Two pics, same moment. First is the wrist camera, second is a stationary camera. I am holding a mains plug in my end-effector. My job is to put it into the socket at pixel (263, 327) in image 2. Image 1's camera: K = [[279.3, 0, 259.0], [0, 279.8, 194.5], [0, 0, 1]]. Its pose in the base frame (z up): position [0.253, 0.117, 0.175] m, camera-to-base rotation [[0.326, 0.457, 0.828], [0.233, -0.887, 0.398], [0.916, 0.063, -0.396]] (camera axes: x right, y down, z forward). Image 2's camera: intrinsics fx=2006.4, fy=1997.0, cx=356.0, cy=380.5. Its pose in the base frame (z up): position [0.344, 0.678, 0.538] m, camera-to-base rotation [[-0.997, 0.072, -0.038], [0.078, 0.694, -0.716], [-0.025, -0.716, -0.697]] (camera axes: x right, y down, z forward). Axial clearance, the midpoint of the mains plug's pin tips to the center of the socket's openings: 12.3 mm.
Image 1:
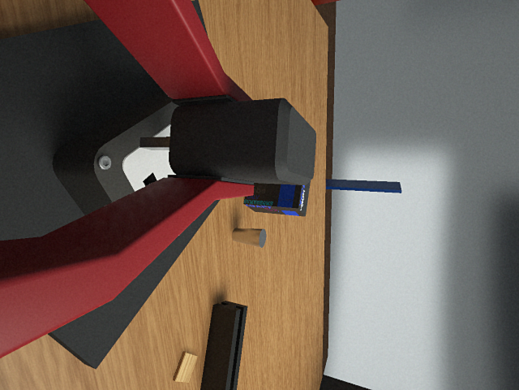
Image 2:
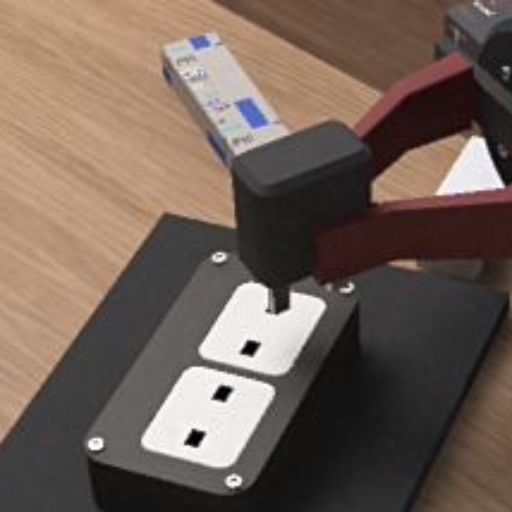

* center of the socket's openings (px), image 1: (164, 168)
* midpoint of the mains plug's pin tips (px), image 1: (164, 148)
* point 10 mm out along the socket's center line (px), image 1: (180, 169)
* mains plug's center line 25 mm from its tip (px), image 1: (213, 148)
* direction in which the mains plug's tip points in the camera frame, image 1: [-0.92, -0.06, 0.40]
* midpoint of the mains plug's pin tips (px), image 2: (308, 298)
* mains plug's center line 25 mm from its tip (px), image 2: (305, 242)
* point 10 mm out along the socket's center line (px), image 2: (261, 305)
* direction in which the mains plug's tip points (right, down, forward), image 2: [0.02, 0.72, 0.70]
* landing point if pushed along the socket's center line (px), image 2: (310, 325)
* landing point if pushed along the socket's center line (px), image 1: (143, 148)

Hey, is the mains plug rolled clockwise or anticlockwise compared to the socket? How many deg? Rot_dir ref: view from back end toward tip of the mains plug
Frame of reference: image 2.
38.3 degrees clockwise
